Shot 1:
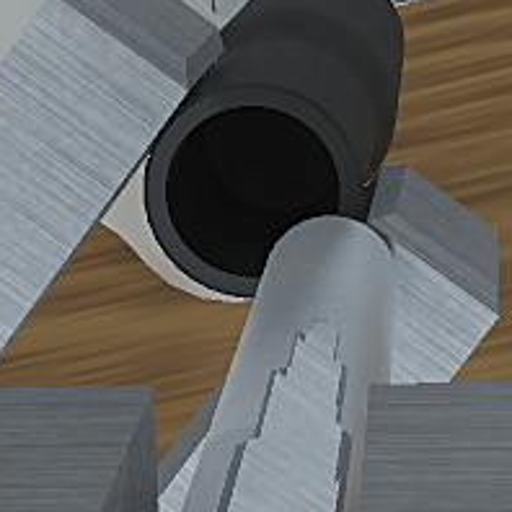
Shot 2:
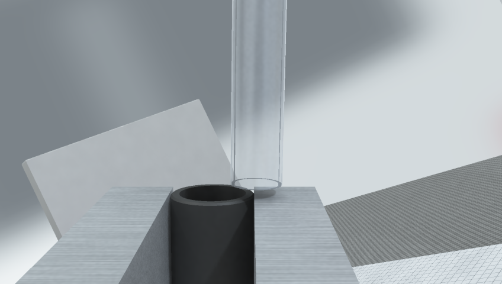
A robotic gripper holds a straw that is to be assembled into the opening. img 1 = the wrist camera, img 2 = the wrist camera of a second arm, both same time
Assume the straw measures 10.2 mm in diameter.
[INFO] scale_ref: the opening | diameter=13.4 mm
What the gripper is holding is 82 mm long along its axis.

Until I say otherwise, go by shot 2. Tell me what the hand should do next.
Move the straw 9 mm left and 2 mm to the far side. Then push it straight in.
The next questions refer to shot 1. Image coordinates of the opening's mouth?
(252, 192)
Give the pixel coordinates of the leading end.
(331, 281)
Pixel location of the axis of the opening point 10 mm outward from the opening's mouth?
(241, 215)
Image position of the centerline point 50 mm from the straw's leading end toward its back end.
(287, 492)
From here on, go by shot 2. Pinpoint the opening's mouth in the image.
(212, 192)
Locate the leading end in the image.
(256, 183)
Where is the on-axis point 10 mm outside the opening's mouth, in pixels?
(212, 143)
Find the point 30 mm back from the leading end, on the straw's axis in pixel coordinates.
(259, 28)
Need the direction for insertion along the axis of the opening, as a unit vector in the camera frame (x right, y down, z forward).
[-0.01, 0.99, 0.14]
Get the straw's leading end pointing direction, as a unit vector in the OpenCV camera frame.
[-0.02, 0.99, 0.16]
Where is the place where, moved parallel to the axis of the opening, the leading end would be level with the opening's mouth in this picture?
(256, 195)
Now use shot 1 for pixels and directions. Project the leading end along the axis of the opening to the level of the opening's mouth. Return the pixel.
(332, 275)
